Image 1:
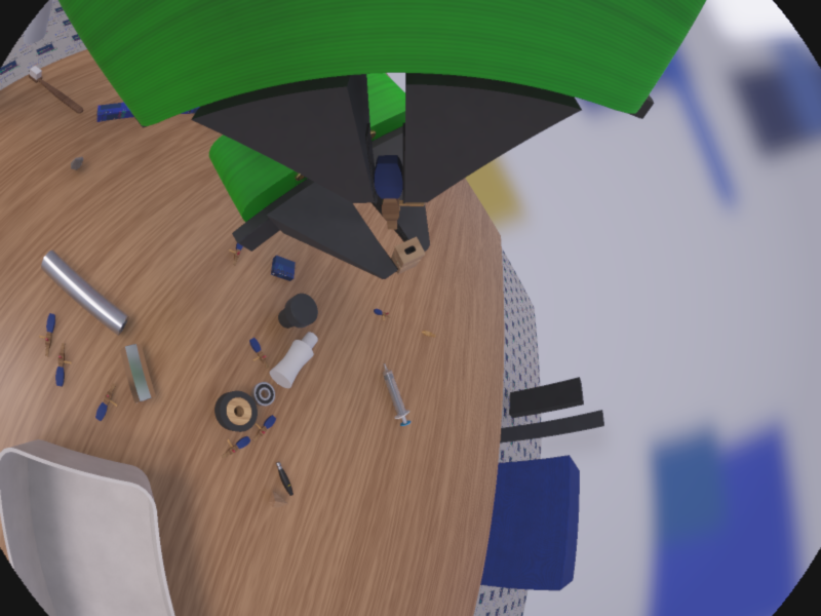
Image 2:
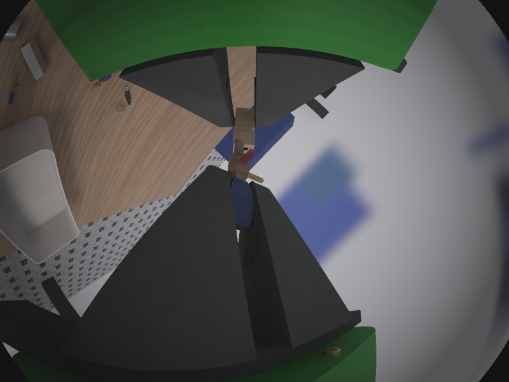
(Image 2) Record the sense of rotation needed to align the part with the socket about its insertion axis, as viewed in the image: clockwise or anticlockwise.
anticlockwise
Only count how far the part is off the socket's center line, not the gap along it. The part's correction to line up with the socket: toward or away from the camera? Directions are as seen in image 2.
Away
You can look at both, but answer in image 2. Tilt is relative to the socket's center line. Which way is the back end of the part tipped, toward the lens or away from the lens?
Toward the lens
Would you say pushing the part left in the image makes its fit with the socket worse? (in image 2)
Yes
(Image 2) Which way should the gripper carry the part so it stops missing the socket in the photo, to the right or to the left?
It should carry it to the right.
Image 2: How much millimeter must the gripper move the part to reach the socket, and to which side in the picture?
2 mm to the right
